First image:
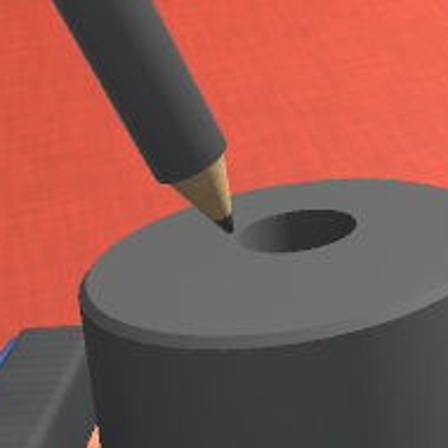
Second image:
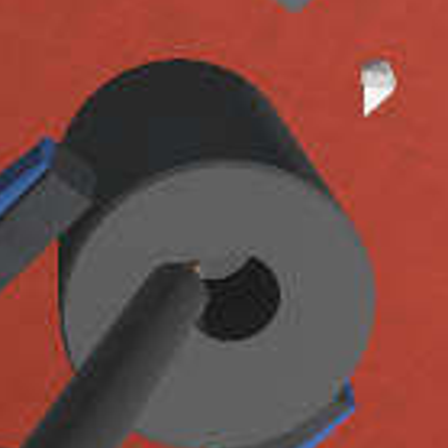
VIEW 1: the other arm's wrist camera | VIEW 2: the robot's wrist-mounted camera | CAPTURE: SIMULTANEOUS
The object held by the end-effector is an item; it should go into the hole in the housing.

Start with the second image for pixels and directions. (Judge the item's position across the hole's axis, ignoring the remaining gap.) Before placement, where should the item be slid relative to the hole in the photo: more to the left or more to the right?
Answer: It should be slid more to the right.

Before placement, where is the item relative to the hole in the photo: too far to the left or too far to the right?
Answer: It's too far to the left.

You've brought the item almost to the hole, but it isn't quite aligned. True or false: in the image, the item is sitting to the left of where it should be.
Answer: True

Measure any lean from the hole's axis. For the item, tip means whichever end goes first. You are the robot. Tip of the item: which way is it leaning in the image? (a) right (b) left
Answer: a

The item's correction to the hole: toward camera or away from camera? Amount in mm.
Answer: Away from camera, 8 mm.

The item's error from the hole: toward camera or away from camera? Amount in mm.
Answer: Toward camera, 8 mm.

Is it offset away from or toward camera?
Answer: Toward
